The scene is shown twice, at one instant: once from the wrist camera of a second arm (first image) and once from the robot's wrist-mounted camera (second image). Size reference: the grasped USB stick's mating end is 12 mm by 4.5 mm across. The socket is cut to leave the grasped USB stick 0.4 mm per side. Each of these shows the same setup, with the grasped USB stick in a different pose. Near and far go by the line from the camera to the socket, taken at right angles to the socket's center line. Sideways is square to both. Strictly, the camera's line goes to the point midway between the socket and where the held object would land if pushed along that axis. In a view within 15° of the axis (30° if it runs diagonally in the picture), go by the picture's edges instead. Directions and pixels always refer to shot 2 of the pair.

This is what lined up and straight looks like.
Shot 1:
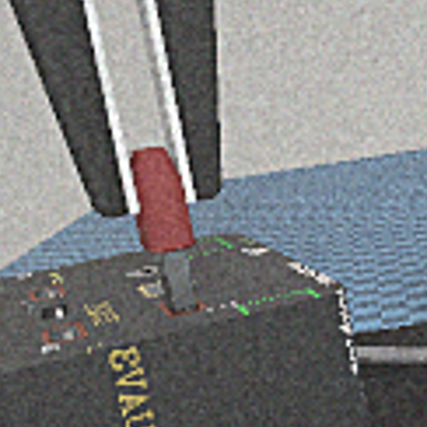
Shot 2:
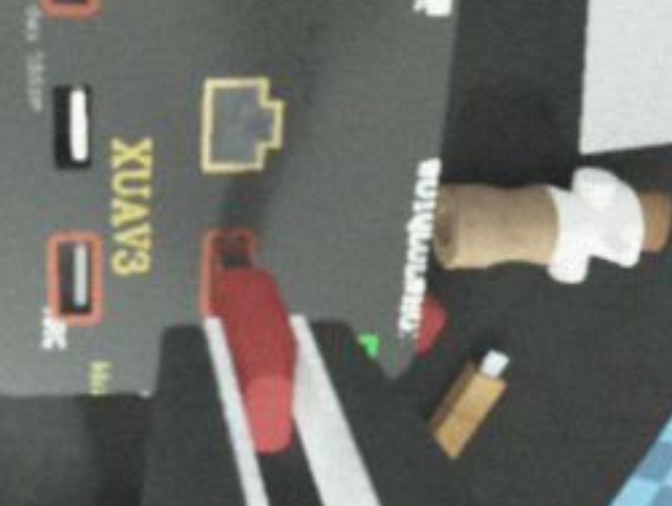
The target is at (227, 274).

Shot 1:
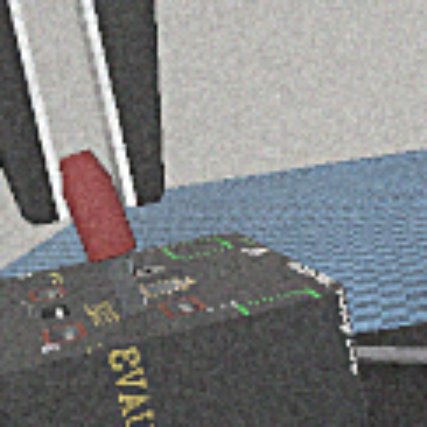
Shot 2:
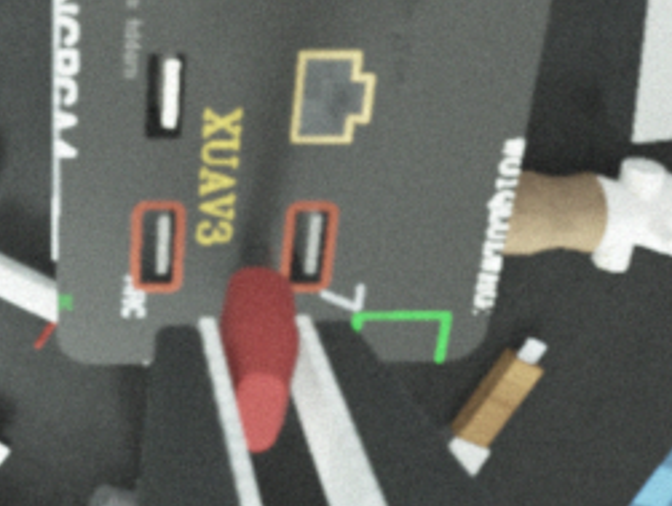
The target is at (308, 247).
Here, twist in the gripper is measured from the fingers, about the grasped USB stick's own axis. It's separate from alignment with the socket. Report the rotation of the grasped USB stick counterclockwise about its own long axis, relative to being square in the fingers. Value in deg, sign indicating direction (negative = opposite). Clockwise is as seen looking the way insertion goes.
-8
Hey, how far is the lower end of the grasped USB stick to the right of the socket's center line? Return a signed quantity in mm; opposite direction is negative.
-9.7
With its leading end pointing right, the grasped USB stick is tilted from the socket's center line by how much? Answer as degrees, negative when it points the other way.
7
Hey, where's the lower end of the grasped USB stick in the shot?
(249, 279)
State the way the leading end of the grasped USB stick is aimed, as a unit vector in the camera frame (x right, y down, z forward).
[0.09, -0.35, 0.93]
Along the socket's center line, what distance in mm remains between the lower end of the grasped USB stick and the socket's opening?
2.4 mm

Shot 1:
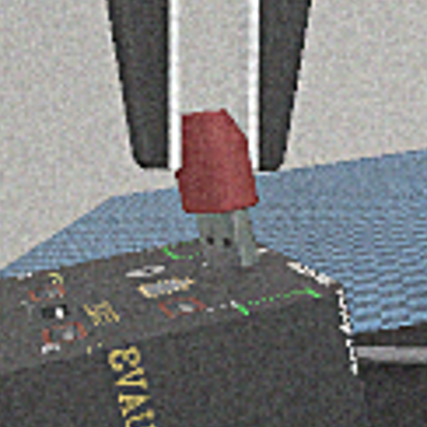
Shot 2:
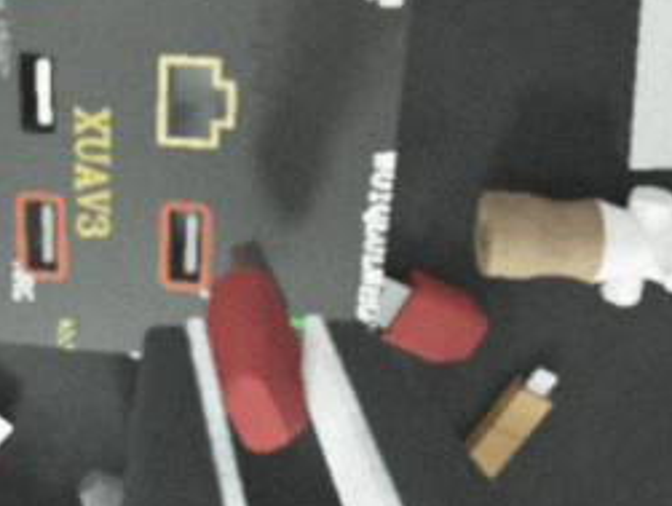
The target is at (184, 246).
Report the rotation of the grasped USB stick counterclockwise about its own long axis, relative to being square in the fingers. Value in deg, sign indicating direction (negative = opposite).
26
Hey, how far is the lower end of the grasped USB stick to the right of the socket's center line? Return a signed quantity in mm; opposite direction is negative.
11.5
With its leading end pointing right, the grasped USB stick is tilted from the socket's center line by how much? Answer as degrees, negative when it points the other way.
0
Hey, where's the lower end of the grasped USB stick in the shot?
(259, 276)
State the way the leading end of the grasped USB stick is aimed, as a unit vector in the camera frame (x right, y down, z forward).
[0.14, -0.37, 0.92]
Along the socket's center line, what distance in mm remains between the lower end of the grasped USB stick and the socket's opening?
6.0 mm

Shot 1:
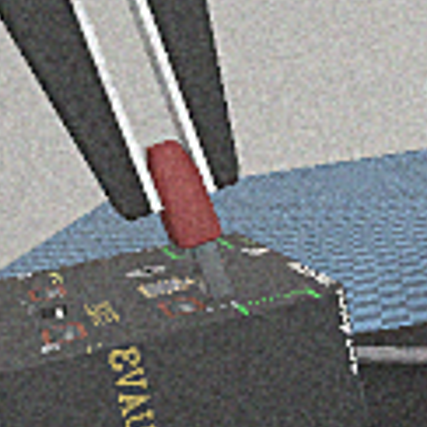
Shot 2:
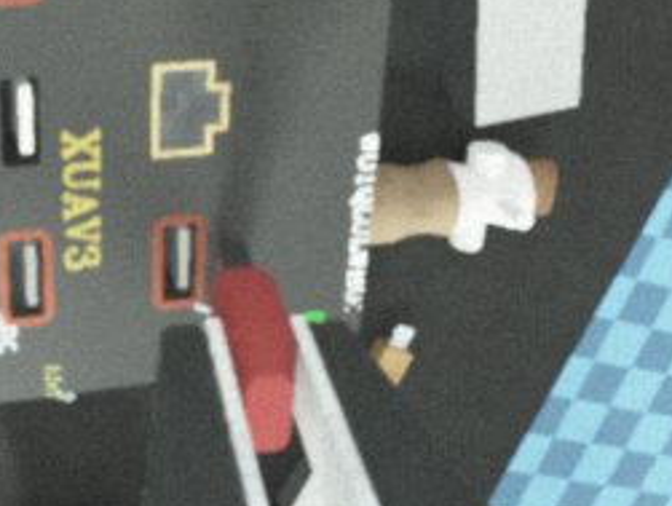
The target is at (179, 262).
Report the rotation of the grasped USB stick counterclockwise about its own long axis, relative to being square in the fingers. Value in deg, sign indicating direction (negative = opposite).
0
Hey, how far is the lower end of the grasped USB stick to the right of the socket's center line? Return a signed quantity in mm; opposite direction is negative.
5.2
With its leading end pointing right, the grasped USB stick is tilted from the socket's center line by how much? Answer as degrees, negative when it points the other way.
8
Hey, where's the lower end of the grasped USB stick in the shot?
(228, 276)
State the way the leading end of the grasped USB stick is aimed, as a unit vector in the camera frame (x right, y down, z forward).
[-0.06, -0.37, 0.93]
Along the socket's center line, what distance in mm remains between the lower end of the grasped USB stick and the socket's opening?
1.5 mm
